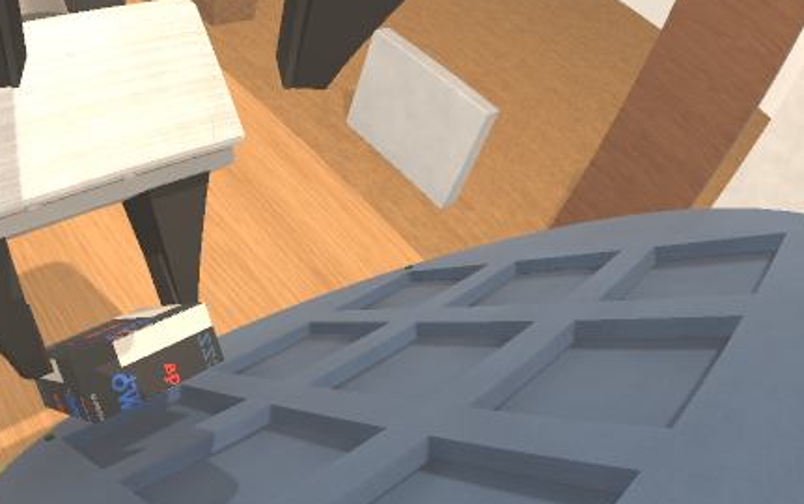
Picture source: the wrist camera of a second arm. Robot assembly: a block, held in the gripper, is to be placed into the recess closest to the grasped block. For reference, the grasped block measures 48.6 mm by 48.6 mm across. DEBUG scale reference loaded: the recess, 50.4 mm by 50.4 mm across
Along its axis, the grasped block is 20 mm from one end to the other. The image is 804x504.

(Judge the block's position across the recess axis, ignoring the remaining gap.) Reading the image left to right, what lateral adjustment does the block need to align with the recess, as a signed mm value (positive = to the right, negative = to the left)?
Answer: +1.3 mm
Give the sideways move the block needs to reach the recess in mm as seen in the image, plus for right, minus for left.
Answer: +1.3 mm
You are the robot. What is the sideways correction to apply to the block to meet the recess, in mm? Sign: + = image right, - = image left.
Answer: +1.3 mm
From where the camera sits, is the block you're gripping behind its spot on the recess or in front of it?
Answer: Behind
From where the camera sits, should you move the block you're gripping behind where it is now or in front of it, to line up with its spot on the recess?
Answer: In front
